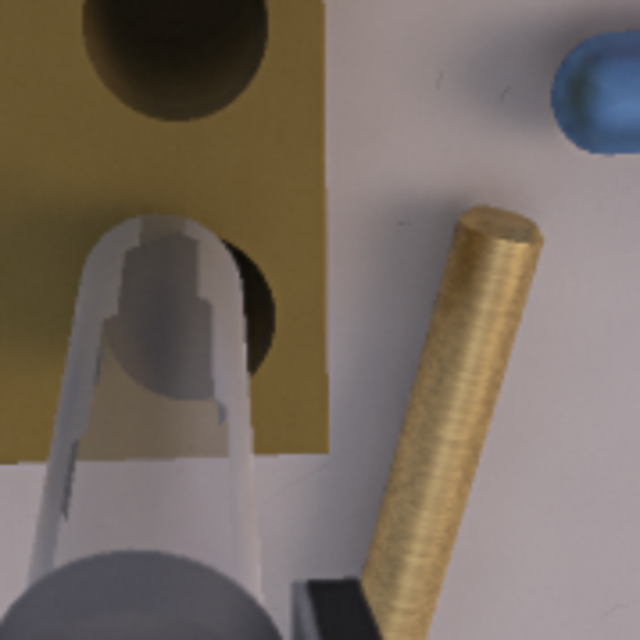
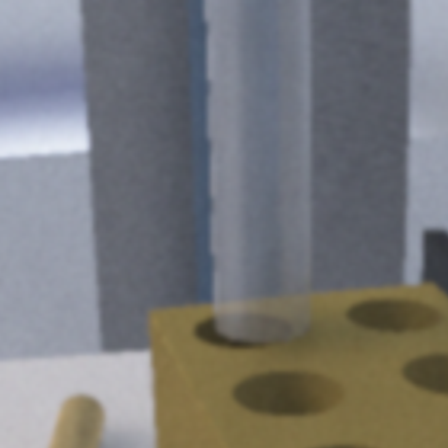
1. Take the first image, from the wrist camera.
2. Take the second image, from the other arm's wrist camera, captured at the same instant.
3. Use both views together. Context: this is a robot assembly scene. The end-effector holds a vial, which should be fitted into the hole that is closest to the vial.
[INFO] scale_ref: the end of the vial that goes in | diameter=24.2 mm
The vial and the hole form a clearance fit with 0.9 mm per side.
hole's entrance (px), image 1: (190, 318)
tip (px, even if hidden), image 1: (161, 293)
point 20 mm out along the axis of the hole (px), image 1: (189, 363)
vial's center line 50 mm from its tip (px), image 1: (154, 414)
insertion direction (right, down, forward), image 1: [-0.04, -0.53, 0.84]
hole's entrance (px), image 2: (243, 329)
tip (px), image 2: (262, 328)
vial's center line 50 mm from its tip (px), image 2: (260, 136)
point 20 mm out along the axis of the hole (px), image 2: (241, 256)
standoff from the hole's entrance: 1.6 mm
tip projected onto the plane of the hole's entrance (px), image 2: (262, 334)
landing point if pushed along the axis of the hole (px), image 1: (161, 290)
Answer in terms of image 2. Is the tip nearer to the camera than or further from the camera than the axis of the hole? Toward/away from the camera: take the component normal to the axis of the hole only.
nearer
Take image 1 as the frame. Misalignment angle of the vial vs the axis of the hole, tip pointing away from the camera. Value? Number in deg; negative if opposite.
0
